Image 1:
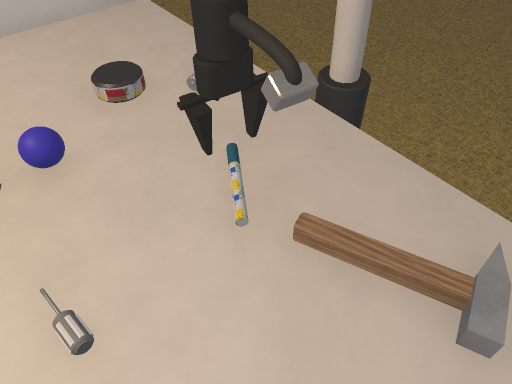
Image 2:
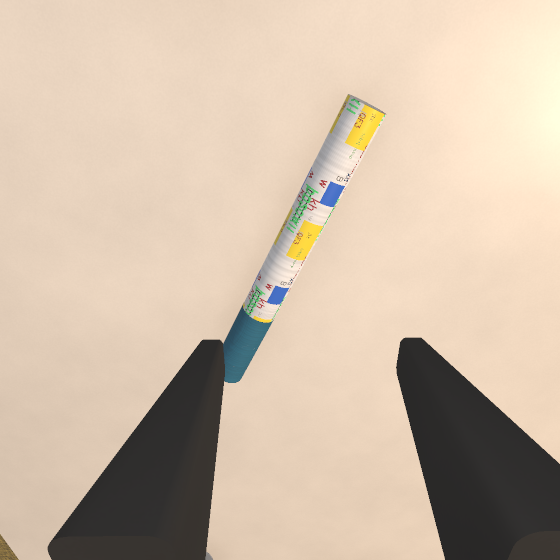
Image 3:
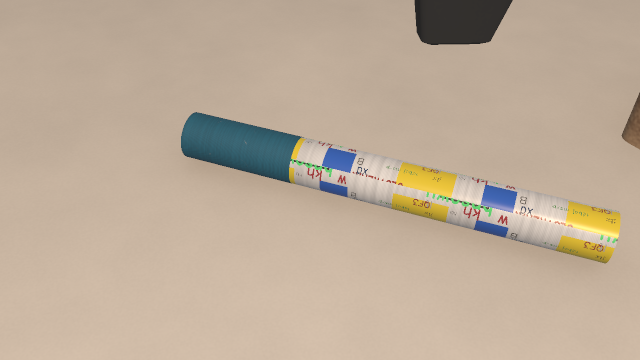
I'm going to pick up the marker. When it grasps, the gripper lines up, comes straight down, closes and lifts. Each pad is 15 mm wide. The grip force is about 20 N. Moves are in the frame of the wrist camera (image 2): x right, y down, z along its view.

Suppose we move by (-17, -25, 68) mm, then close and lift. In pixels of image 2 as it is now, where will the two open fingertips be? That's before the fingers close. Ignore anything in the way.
(204, 275) and (321, 274)

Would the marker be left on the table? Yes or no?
No

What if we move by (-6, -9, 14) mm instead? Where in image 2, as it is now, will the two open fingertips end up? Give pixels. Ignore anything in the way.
(212, 323) and (370, 321)

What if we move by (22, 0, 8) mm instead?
(294, 352) and (459, 350)

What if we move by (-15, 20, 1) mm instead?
(176, 422) and (349, 420)

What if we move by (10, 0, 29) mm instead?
(260, 343) and (403, 341)

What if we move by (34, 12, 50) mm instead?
(320, 365) and (448, 364)

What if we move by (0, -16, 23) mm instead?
(232, 299) and (381, 297)

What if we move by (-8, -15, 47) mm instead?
(217, 300) and (347, 299)

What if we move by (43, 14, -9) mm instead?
(372, 409) and (558, 407)
